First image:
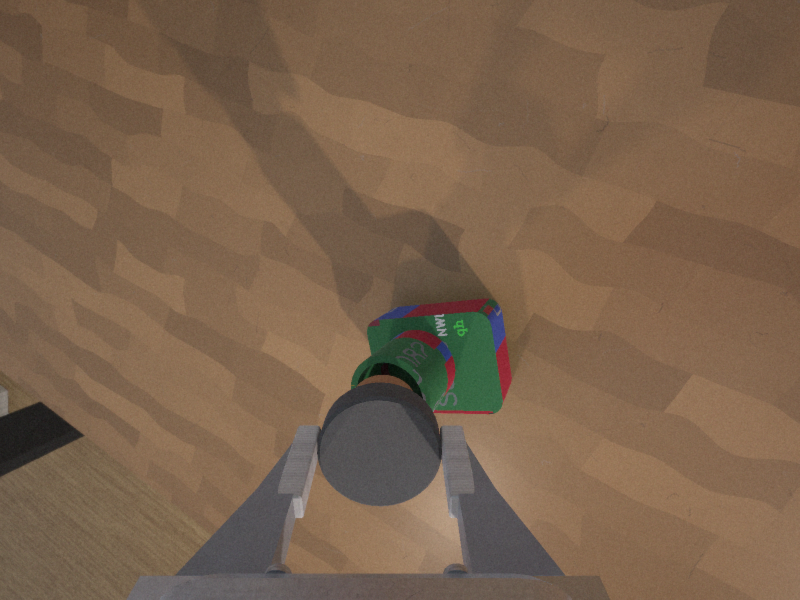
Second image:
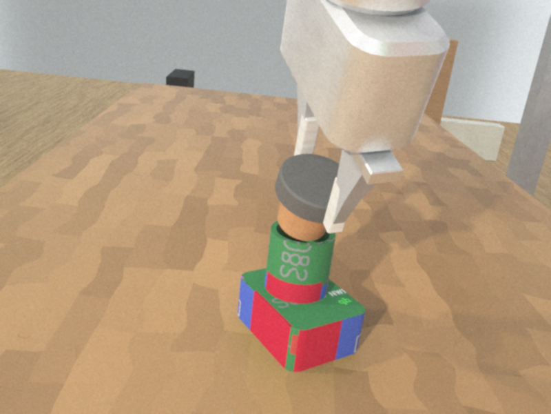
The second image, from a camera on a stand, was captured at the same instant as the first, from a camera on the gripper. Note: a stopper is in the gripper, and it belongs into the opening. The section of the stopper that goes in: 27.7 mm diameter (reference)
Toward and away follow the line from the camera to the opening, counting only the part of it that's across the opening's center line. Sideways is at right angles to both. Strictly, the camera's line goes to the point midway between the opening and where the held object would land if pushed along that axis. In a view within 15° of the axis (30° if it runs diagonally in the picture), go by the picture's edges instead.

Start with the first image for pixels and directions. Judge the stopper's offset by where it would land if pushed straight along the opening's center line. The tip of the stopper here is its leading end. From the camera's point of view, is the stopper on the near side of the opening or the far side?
The far side.
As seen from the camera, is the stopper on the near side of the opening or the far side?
far
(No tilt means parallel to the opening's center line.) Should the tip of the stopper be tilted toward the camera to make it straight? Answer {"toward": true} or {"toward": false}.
{"toward": true}
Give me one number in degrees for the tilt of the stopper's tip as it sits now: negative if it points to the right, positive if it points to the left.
+18°
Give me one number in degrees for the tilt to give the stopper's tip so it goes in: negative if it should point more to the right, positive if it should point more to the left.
-18°
